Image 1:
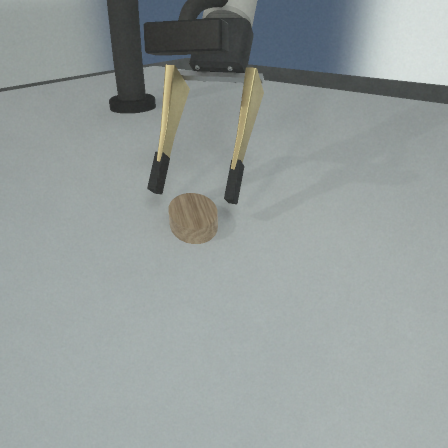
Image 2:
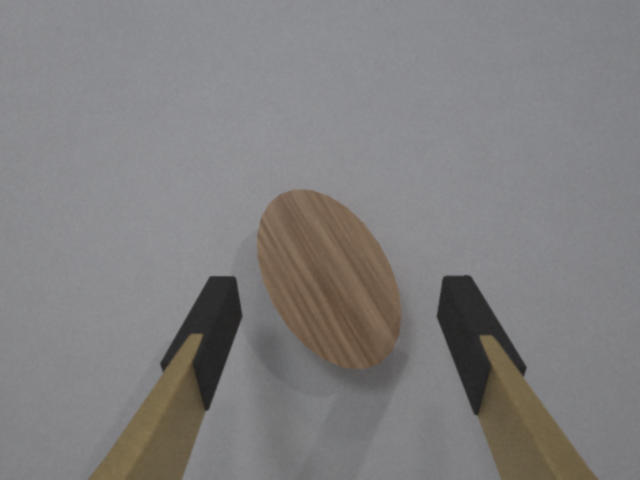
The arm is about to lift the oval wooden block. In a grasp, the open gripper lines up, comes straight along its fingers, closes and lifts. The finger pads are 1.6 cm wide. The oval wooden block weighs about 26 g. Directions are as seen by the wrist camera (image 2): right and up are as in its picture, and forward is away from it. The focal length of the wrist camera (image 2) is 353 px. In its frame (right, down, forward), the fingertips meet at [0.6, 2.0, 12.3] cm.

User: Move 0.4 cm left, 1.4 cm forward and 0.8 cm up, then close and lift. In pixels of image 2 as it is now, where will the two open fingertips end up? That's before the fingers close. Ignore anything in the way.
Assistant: [238, 271] and [417, 271]

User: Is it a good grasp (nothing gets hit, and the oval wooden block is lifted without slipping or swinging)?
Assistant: Yes.
